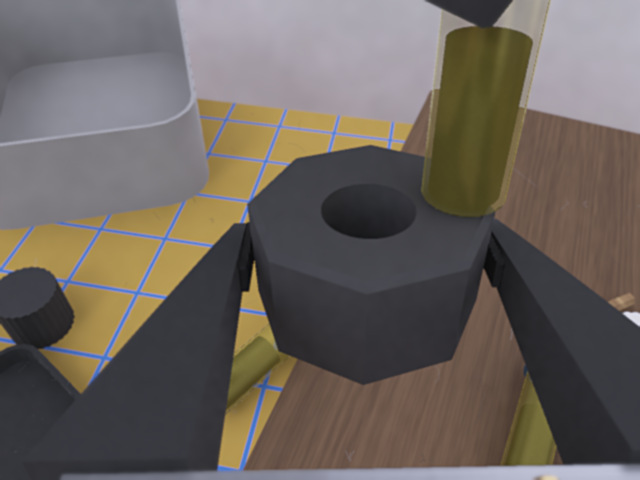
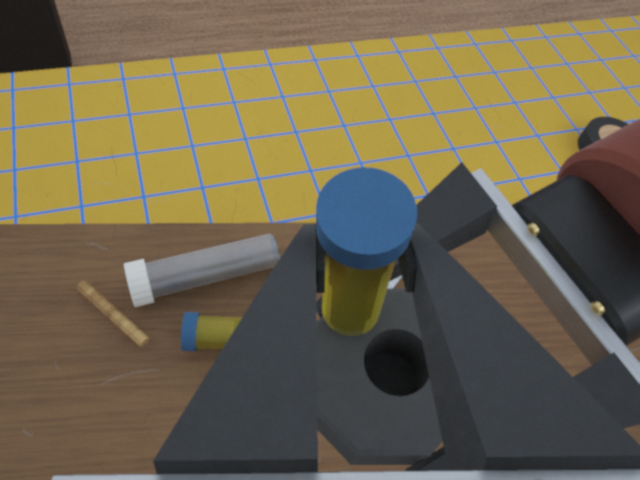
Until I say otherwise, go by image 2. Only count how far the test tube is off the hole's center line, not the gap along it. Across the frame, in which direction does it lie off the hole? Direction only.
left
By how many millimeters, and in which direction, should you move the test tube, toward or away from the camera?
12.3 mm toward the camera
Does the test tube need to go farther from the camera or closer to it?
Closer to the camera, by 12.3 mm.
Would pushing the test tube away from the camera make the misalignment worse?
Yes
